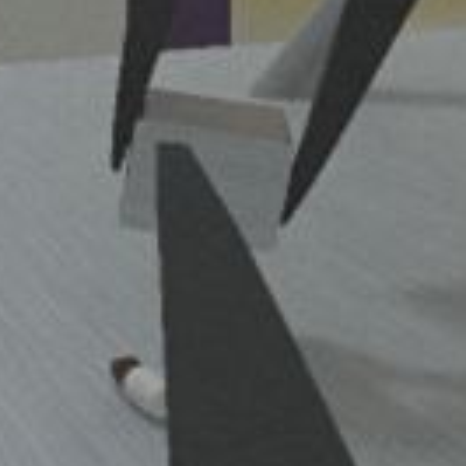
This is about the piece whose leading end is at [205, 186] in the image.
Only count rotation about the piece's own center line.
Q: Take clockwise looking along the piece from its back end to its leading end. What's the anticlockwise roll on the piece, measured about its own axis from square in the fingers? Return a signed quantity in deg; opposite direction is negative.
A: -10
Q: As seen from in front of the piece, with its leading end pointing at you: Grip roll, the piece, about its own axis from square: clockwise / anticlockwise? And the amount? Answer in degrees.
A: Anticlockwise, 10 degrees
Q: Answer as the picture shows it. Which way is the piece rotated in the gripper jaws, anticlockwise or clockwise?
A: Anticlockwise
